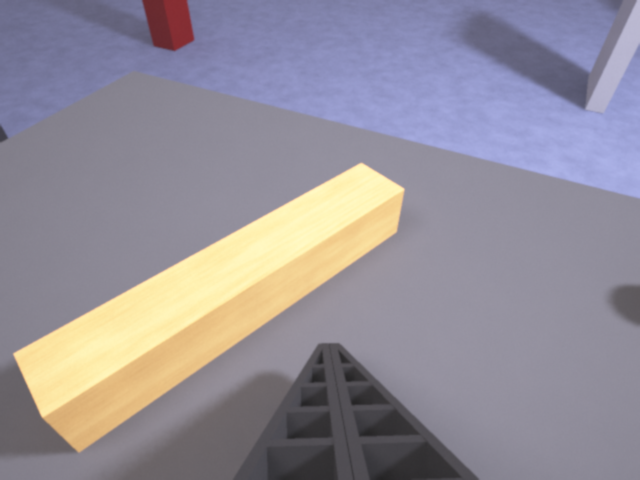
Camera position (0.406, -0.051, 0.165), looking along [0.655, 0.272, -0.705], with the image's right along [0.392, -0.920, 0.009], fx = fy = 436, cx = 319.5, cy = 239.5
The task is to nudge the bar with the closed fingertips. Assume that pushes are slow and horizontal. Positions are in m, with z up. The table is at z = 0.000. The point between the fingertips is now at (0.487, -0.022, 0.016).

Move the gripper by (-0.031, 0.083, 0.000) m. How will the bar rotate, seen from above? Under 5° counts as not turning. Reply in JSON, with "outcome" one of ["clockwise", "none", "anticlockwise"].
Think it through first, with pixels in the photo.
The push goes from (329, 357) to (100, 347).
In the photo, it goes mostly left.
The center of mass is at (248, 279).
The push's line passes below the center of mass.
Pushing left, below the center of mass, turns it clockwise.
Answer: {"outcome": "clockwise"}
